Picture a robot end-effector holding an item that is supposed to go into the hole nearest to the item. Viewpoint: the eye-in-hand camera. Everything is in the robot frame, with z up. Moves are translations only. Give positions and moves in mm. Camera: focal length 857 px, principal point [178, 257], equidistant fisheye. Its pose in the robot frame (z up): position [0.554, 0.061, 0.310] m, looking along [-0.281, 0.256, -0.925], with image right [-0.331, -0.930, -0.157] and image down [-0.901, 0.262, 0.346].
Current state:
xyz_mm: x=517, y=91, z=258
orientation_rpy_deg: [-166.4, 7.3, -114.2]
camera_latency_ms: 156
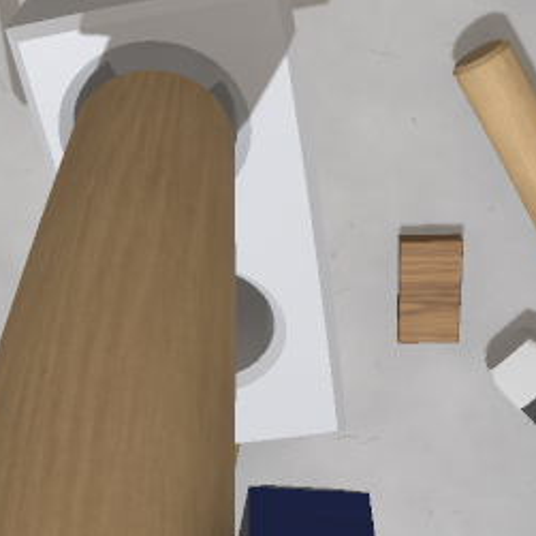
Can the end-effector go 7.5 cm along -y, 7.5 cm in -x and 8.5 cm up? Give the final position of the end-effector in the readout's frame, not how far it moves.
x=442, y=16, z=343
